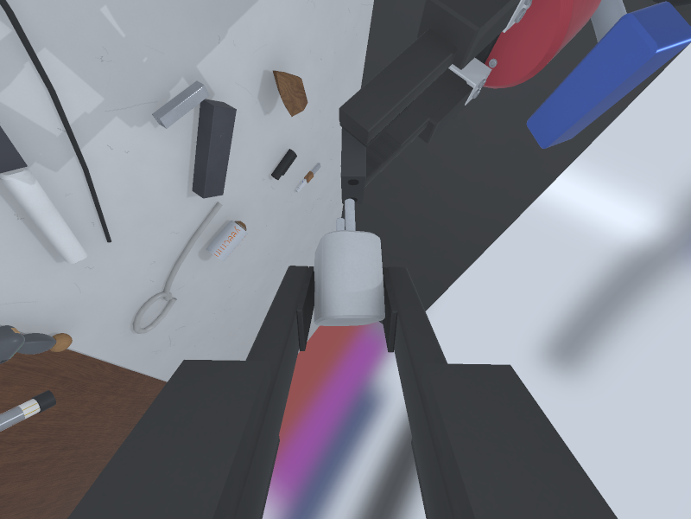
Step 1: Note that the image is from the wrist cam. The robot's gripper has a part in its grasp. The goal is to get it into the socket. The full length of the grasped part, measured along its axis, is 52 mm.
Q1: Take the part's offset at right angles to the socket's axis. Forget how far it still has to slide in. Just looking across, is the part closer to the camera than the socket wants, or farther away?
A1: closer
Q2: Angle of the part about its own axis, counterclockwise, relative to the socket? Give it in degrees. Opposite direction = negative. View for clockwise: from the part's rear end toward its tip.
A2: -13.9
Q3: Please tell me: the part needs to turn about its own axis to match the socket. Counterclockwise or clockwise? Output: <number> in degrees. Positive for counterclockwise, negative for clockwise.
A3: 13.9
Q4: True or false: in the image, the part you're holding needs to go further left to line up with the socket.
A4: False
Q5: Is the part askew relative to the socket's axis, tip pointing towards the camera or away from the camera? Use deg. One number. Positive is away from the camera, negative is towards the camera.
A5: 4.7
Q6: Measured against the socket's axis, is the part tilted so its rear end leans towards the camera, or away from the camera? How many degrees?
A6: towards, 4.7°
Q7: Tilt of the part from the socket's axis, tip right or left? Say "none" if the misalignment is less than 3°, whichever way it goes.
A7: none
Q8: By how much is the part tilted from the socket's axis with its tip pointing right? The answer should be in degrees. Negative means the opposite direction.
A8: -2.2
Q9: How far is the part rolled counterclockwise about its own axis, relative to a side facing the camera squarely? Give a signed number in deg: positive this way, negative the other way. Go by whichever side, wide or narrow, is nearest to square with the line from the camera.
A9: -14.1
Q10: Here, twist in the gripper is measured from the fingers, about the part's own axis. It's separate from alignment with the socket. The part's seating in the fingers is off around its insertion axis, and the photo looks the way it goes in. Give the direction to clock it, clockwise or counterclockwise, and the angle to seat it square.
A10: counterclockwise, 13.8°
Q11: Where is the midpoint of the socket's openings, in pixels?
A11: (352, 191)
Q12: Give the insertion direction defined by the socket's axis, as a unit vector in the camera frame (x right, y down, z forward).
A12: [0.01, -0.97, 0.23]
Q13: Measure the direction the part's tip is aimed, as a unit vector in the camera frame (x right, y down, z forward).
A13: [-0.02, -0.95, 0.31]
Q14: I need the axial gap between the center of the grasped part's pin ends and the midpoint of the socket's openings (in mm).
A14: 12.4 mm
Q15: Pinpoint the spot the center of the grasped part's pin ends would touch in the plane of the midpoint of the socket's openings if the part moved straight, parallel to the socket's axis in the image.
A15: (344, 186)
